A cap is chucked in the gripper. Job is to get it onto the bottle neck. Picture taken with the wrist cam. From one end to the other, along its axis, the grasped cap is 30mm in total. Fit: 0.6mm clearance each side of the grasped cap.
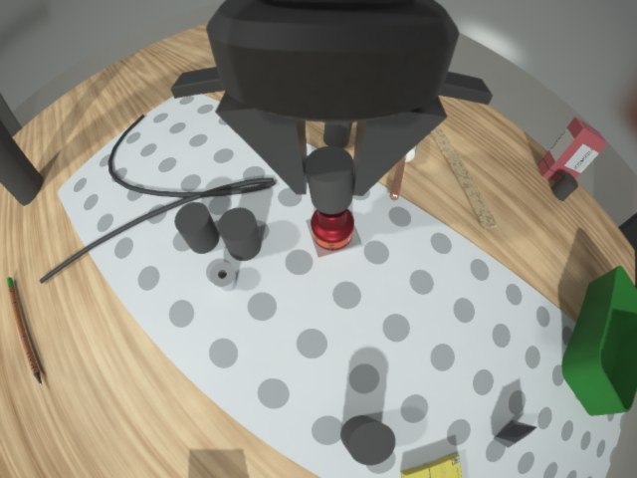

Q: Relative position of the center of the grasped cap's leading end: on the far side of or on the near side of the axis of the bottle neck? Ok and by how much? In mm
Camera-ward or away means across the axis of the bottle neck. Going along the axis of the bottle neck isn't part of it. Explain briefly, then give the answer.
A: Leading end at (331, 196), bottle neck at (332, 206)
Gap along the axis ≈ 9.7 mm
Pushed straight on, it lands at (332, 205)
Its miss has a component of 0.7 px to the far side
Scale that way ≈ 1.32 px/mm
Offset = 0.7 / 1.32 = 0.5 mm
Answer: far side, 0.5 mm
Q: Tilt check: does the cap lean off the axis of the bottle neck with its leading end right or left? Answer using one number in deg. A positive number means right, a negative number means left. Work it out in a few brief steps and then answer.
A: Leading end at (331, 196)
20 mm back along its center line: (330, 175)
If it were straight, that would be at (331, 175)
The difference has a component of 1.4 px left
At about 1.85 px/mm, that's 1.4 / 1.85 = 0.8 mm
Its back end leans asin(0.8 / 20) = 2° that way, so its leading end points right
Answer: 2
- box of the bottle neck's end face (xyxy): [317, 193, 347, 219]
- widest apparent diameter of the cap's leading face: 42 px
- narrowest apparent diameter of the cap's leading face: 34 px
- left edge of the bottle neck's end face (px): (316, 206)
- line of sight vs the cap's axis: 35°
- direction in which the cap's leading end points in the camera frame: [0.07, 0.44, 0.89]
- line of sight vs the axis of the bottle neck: 33°
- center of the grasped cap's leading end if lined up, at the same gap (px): (331, 197)
